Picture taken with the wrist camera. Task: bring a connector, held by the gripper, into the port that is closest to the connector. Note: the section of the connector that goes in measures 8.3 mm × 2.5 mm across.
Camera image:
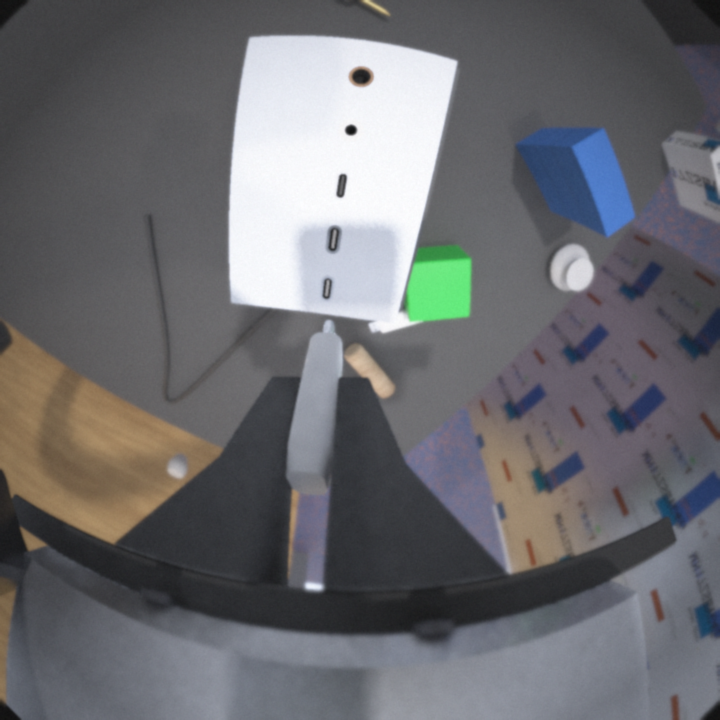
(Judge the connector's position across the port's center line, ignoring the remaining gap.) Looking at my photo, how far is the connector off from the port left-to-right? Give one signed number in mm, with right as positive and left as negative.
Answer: +3.5 mm

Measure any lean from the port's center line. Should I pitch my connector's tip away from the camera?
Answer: Yes.

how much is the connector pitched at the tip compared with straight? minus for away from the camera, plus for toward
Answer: +6.4°

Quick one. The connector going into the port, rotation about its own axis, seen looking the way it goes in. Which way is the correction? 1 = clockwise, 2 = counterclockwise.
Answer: 1

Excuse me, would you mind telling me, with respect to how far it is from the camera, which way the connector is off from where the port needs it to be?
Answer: Too near the camera

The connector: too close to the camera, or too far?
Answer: Too close

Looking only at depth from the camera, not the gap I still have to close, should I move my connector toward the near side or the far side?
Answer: Toward the far side.
